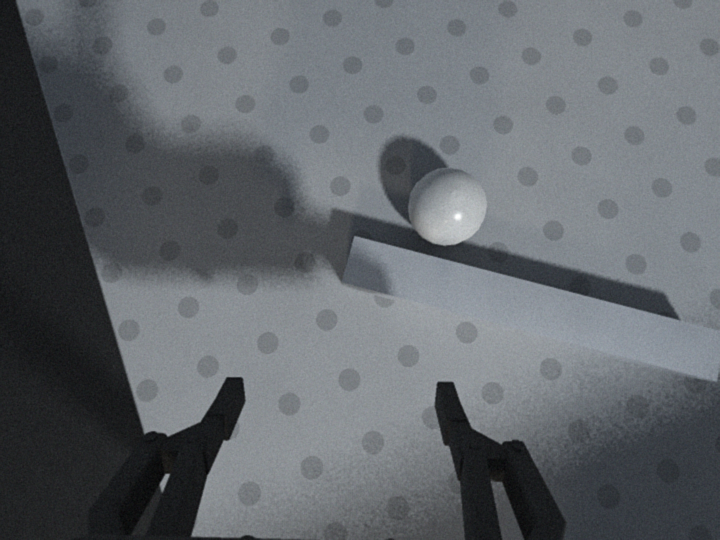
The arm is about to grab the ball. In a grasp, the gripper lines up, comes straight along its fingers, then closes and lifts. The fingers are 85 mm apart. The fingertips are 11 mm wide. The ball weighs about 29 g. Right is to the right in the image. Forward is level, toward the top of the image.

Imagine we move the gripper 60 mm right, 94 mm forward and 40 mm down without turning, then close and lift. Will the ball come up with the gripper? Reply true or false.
true

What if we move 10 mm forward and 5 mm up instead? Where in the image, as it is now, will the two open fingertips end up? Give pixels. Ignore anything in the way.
[243, 367] and [436, 371]

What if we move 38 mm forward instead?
[248, 303] and [433, 307]

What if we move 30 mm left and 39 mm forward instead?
[183, 301] and [367, 305]

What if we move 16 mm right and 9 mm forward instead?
[280, 368] and [470, 372]
